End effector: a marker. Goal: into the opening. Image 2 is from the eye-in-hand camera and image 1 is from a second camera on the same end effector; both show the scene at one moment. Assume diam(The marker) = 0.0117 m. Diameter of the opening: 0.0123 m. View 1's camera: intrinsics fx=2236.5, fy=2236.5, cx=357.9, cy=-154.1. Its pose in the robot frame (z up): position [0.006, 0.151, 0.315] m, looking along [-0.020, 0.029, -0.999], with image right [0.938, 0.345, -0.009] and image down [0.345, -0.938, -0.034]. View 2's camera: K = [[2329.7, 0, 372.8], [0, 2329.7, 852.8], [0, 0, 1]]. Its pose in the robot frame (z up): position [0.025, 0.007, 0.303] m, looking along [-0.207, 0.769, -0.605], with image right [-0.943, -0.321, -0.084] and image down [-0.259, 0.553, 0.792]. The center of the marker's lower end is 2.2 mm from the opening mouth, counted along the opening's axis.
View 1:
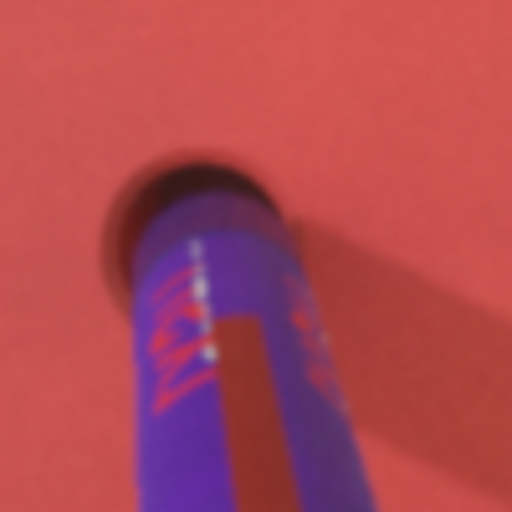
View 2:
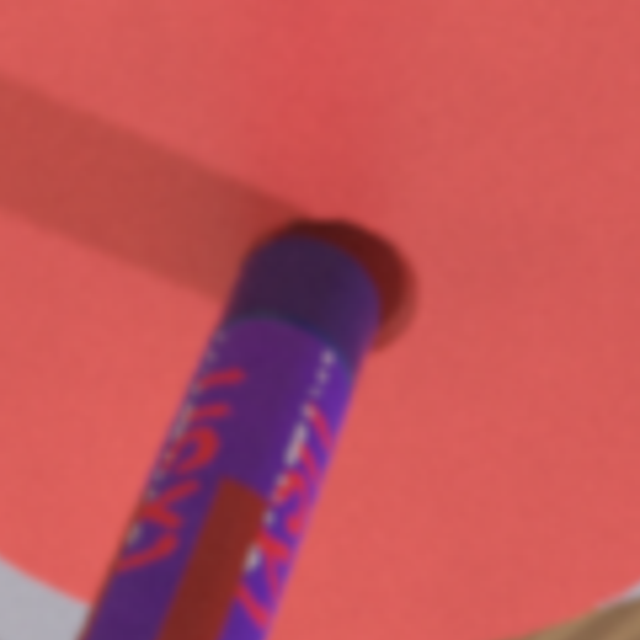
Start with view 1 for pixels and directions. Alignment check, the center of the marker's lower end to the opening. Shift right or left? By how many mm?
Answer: left, 1 mm

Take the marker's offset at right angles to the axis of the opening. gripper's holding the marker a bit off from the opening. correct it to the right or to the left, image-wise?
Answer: to the left

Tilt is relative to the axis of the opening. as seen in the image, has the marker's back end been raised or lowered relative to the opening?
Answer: it's been lowered.

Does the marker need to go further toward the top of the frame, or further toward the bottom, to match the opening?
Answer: Further toward the top

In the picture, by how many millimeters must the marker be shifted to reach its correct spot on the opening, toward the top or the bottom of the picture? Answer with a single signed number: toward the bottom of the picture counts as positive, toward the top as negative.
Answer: -1 mm

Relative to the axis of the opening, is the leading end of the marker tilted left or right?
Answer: left

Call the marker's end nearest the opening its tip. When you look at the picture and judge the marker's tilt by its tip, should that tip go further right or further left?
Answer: The tip should go further right.
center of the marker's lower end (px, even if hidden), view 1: [216, 271]
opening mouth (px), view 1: [201, 250]
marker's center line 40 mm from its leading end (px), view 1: [249, 474]
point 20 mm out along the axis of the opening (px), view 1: [176, 297]
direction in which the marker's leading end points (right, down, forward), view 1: [-0.11, -0.07, 0.99]
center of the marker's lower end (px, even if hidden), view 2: [309, 296]
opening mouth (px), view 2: [328, 290]
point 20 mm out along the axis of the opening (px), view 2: [302, 464]
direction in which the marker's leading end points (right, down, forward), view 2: [0.20, -0.71, 0.67]
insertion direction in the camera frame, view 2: [0.08, -0.79, 0.60]
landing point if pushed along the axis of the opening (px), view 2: [312, 278]
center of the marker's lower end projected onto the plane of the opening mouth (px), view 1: [219, 266]

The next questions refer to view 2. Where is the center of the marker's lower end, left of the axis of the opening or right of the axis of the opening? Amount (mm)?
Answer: left, 1 mm
